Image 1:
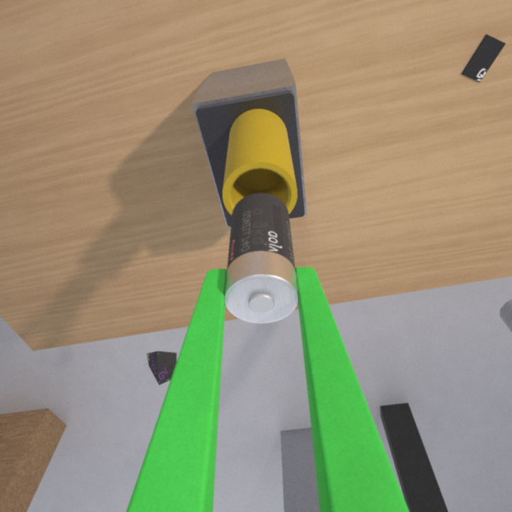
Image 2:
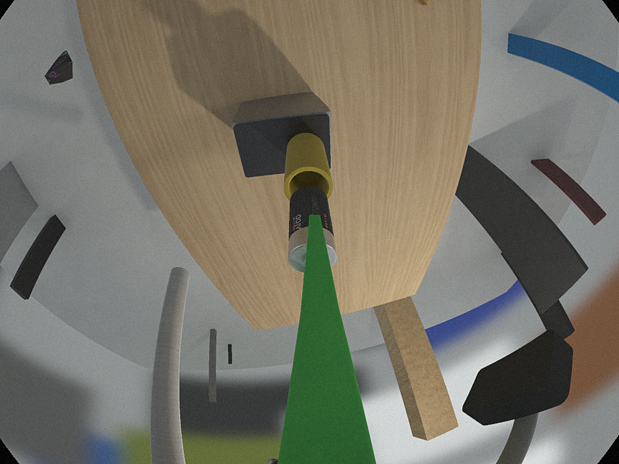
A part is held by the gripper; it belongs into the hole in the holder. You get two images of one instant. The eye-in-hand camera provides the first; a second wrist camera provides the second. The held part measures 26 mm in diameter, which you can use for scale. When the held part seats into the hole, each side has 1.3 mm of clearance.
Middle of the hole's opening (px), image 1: [259, 196]
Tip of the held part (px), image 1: [260, 217]
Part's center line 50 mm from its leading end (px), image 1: [261, 301]
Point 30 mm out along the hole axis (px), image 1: [260, 234]
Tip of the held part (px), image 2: [308, 201]
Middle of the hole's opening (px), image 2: [308, 188]
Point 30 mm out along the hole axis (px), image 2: [310, 214]
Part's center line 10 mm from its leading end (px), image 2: [309, 211]
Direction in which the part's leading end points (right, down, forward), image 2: [-0.04, -0.69, 0.72]
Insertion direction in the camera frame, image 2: [-0.04, -0.70, 0.71]
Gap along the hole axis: 16.6 mm
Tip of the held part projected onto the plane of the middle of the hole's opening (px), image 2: [307, 188]
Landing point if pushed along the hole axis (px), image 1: [259, 197]
